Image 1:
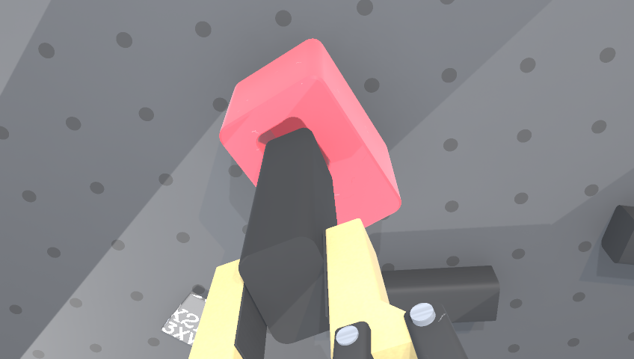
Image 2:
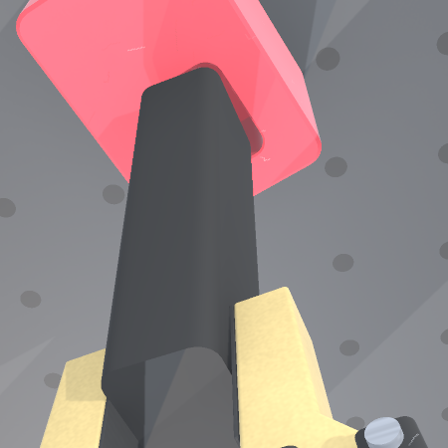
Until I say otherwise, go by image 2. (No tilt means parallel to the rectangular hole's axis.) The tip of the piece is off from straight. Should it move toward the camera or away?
away
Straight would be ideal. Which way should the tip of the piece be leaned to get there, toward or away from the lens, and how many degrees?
Away from the lens, 7.8°
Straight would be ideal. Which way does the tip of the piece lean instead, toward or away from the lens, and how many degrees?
Toward the lens, 7.8°
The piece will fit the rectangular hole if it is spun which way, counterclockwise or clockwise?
counterclockwise
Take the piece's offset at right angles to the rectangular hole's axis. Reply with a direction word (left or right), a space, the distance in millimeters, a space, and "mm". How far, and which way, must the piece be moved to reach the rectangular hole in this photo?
right 2 mm
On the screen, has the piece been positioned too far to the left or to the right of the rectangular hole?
It has been positioned too far to the left.
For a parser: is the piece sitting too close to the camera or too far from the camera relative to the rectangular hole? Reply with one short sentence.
It is too close to the camera.
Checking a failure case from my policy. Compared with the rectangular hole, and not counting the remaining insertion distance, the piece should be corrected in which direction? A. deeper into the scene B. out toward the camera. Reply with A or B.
A
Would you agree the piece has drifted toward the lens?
Yes
